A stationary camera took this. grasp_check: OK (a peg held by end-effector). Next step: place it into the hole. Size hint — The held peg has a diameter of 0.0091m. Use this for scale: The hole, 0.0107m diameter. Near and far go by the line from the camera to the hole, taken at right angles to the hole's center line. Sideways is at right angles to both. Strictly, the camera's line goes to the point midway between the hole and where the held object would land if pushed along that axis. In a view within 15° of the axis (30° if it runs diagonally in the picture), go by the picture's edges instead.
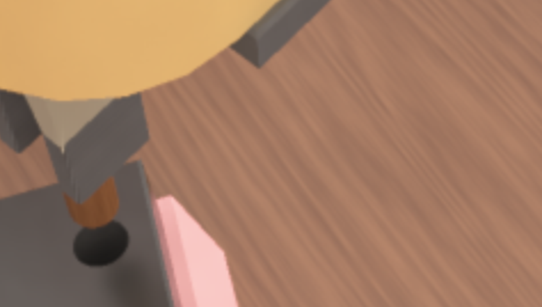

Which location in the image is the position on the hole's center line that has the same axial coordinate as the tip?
(86, 208)
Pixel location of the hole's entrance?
(100, 242)
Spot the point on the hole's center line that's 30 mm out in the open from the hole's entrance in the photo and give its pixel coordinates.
(57, 140)
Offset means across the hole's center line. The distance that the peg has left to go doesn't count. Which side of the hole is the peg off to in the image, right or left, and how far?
Right, 1 mm
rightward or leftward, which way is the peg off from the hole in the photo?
rightward
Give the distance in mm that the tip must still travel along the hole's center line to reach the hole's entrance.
11 mm
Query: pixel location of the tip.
(94, 206)
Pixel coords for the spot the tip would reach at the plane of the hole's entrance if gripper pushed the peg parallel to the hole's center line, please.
(108, 241)
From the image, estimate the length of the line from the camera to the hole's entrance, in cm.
26.3 cm
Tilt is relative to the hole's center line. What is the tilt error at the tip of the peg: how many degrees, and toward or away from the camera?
10.9° away from the camera
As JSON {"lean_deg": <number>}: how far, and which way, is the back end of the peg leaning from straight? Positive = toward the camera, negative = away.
{"lean_deg": 10.9}
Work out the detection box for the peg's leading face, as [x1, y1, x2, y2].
[73, 188, 114, 225]
